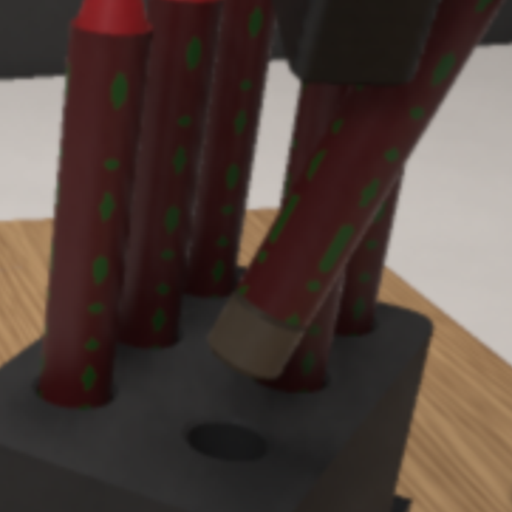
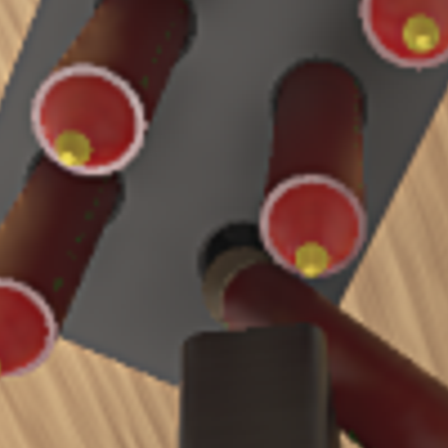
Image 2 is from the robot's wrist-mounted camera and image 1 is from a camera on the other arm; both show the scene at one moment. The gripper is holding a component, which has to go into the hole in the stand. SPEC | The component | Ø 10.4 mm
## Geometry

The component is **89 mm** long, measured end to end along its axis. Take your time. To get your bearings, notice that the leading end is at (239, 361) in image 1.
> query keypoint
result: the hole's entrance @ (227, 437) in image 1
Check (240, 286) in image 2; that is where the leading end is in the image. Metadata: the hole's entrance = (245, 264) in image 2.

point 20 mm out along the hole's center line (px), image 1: (249, 303)
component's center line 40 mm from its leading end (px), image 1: (401, 84)
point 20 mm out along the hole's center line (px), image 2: (236, 316)
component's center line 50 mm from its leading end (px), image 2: (389, 406)
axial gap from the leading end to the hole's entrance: 11.2 mm
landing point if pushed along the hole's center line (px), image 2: (245, 258)
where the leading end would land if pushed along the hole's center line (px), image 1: (227, 434)
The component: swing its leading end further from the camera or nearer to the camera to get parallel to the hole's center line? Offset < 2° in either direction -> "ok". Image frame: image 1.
further
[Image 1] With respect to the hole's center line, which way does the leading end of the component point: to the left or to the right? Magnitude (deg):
left, 20°
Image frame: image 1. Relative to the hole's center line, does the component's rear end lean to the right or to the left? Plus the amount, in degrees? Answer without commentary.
right, 20°
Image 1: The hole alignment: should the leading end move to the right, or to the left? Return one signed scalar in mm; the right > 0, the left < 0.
0.1
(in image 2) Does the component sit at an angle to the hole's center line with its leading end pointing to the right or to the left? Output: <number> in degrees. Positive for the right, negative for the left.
-19
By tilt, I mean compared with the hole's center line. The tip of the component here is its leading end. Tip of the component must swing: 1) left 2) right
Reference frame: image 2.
2
